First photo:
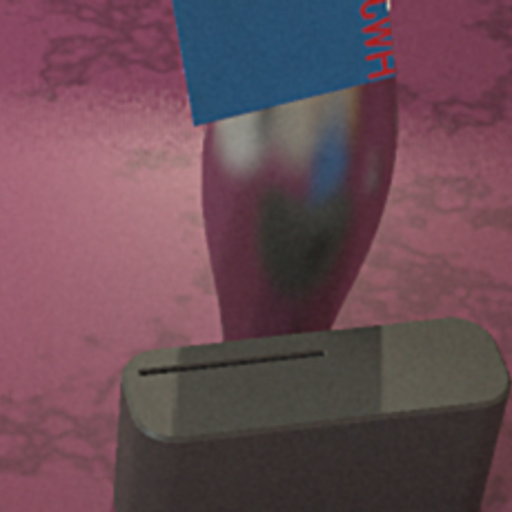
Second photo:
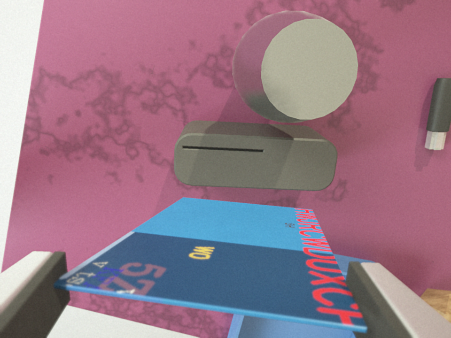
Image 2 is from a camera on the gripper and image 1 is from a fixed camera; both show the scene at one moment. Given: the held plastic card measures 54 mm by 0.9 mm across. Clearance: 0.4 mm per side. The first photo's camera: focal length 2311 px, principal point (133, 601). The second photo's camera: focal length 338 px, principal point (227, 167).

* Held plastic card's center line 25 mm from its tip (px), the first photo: (282, 13)
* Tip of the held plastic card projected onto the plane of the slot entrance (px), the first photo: (260, 358)
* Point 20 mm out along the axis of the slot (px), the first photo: (239, 311)
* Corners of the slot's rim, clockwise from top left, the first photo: (142, 370), (321, 350), (322, 354), (143, 374)
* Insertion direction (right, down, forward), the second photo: [-0.03, -0.30, 0.95]
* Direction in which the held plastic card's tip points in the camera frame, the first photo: [0.17, 0.74, 0.65]
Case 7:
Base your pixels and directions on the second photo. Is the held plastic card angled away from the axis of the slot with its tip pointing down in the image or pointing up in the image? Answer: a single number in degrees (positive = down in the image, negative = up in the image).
12
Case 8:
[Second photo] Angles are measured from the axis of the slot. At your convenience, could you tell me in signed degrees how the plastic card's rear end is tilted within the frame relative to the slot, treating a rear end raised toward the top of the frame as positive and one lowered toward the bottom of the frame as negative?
+12°
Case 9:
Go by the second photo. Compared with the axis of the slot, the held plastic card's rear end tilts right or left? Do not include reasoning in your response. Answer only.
Left
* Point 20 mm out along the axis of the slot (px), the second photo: (223, 157)
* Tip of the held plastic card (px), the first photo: (294, 101)
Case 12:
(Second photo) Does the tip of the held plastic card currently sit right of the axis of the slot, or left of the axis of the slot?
Right
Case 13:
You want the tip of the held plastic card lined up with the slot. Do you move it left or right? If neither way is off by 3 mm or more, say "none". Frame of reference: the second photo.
Left
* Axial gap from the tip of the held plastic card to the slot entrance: 9.3 cm
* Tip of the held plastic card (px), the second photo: (246, 204)
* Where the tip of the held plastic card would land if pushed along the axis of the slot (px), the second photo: (235, 149)
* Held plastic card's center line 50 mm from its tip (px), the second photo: (228, 240)
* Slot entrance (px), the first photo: (233, 362)
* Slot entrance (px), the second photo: (223, 149)
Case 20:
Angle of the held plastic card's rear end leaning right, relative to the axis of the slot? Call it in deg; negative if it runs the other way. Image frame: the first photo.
-14
